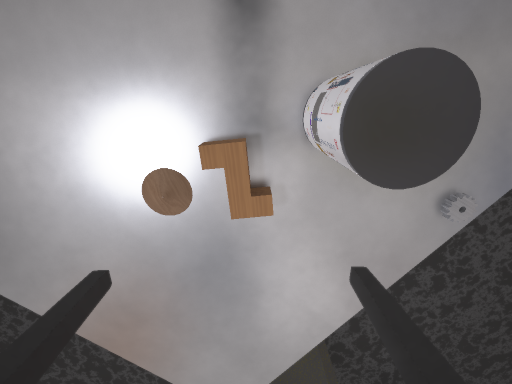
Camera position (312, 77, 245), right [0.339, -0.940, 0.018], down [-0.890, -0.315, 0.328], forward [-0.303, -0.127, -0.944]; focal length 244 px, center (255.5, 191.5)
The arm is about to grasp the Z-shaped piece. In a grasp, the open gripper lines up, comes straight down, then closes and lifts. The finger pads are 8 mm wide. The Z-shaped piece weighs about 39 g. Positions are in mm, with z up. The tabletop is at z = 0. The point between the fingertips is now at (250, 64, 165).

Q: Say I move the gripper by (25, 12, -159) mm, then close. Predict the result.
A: It's held firmly, and lifts cleanly.

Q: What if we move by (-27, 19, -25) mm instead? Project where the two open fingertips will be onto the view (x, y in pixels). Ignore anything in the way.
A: (92, 275) and (276, 272)

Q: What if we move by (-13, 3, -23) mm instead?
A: (124, 265) and (314, 263)
